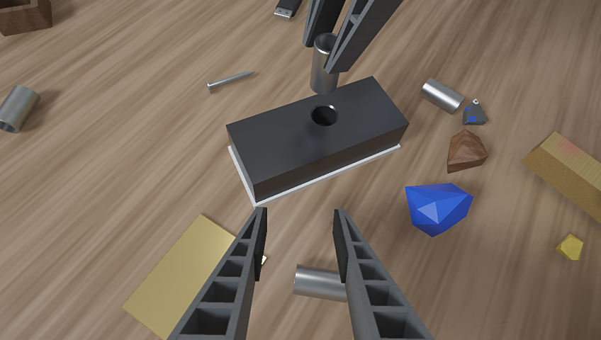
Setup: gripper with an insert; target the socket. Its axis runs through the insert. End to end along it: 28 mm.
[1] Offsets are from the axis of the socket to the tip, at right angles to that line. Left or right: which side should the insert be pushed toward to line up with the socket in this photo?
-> right

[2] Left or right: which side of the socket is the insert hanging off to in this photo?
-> left

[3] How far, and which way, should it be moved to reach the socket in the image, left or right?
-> 4 mm right

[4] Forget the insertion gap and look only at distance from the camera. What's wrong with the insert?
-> Too far from the camera.

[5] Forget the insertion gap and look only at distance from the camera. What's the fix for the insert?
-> Move it toward the camera.
